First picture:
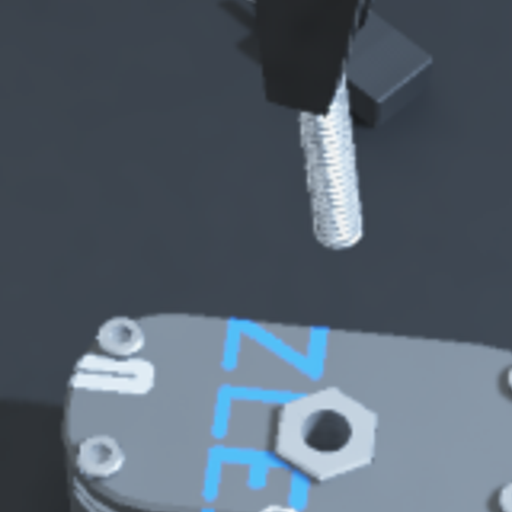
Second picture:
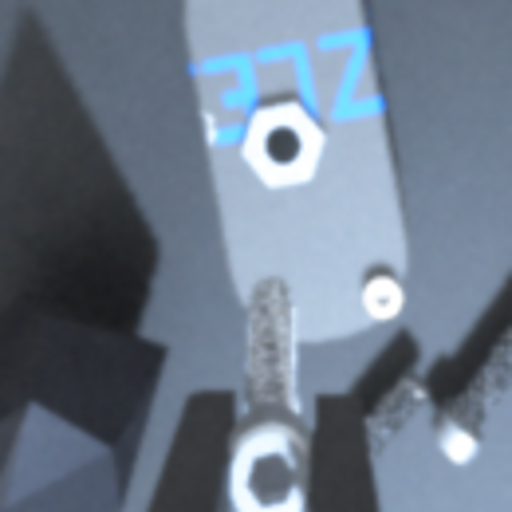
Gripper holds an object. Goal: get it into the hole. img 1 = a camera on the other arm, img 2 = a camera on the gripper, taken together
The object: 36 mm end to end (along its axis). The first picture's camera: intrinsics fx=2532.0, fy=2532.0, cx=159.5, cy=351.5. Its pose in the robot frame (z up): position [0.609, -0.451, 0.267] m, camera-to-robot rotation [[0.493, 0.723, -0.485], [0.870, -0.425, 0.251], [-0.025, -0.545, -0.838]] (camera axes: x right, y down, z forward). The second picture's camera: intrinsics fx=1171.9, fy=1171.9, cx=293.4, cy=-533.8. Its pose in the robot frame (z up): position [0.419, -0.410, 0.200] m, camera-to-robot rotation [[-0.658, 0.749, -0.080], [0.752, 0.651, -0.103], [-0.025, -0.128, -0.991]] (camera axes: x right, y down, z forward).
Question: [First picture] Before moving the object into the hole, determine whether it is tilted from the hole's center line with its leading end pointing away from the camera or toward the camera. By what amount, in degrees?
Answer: Toward, 4 deg
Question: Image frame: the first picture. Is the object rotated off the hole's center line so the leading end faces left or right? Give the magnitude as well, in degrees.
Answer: Right, 7 deg
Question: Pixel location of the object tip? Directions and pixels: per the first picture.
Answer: [338, 231]
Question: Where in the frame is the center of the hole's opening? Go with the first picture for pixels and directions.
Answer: [326, 431]
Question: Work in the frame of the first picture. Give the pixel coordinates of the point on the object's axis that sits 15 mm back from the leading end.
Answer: [326, 133]
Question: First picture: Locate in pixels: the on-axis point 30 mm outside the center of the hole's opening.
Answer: [334, 285]
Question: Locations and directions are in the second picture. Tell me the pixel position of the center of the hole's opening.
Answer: [283, 145]
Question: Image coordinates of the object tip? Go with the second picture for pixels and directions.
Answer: [271, 299]
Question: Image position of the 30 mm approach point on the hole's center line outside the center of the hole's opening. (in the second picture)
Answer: [274, 253]
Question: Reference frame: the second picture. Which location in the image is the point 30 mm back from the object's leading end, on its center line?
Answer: [270, 440]
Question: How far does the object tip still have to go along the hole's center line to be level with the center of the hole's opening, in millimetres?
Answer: 39.7 mm
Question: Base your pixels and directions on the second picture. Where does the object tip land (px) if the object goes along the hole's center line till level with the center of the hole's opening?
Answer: [283, 145]
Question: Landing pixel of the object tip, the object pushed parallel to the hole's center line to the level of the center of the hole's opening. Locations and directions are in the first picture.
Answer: [326, 431]
